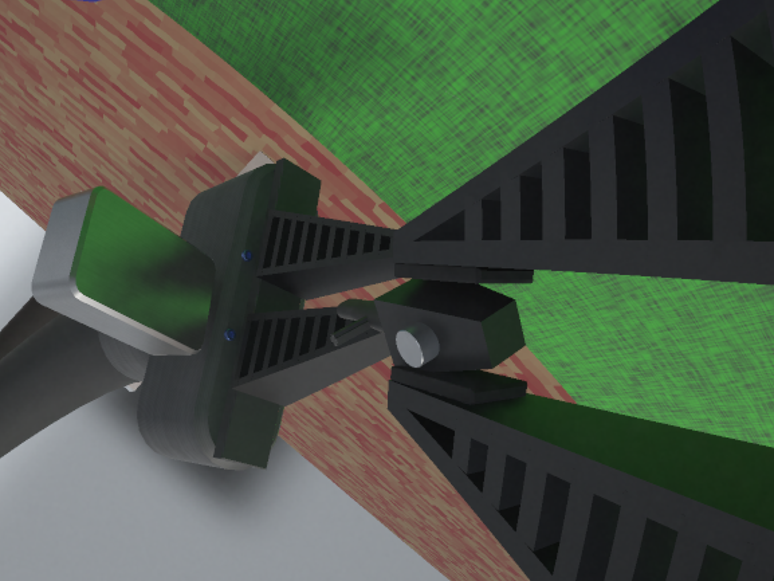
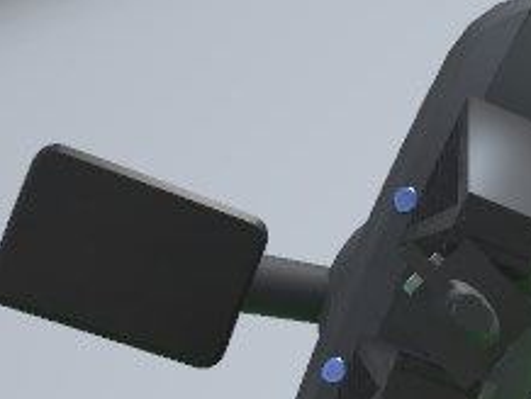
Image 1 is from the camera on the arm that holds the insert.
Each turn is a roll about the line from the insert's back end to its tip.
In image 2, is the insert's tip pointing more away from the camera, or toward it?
toward
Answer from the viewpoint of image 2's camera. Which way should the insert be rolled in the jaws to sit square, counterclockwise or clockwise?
counterclockwise
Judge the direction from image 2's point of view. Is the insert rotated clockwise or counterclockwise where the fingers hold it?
clockwise
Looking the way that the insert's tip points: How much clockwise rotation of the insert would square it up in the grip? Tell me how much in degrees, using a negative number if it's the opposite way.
23
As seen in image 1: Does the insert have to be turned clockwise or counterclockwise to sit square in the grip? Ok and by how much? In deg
clockwise, 23°
